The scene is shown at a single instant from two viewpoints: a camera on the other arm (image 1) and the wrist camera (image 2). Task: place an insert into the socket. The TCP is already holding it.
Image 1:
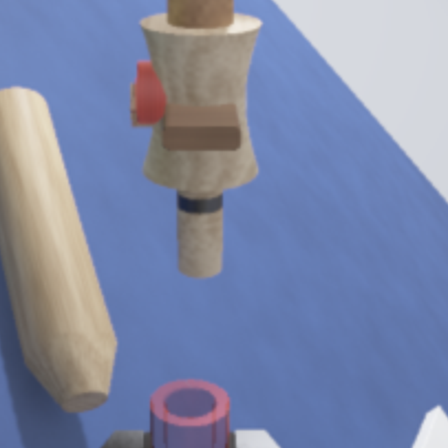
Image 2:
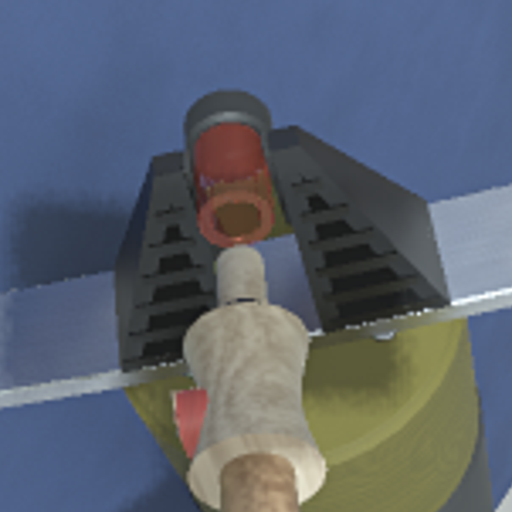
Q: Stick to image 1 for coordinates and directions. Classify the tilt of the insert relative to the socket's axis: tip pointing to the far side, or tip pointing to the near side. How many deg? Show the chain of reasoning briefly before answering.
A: If it were straight, the insert would be seen about 62° from end-on
It's seen about 62° from end-on
Its rear end leans 62 - 62 = 0°
Answer: 0°

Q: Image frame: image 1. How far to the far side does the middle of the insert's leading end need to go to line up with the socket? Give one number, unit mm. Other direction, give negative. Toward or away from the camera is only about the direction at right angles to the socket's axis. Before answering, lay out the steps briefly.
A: Image 1: tip at (199, 268), socket at (189, 402)
Image 2: tip at (239, 262), socket at (236, 220)
Let g be the gap along the axis, d the offset away from image 1's camera, and s the offset to the right in image 1
s ≈ 1.3 mm
In image 1 it looks 19.2 mm out along the axis: 0.8 g + 0.6 d = 19.2
In image 2 it looks 5.6 mm out along the axis: 0.67 g - 0.73 d - 0.12 s = 5.6
Solving: g = 17.7 mm, d = 8.4 mm
Answer: -8.4
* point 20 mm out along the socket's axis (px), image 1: (189, 282)
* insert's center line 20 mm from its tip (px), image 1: (200, 136)
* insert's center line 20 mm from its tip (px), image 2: (248, 374)
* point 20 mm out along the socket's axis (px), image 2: (244, 317)
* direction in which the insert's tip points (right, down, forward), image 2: [-0.05, -0.55, 0.83]
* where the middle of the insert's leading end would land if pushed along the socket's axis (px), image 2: (232, 177)
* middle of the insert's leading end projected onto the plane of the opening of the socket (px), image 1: (199, 369)

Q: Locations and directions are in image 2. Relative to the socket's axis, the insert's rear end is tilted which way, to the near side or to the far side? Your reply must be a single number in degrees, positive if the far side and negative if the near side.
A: 0
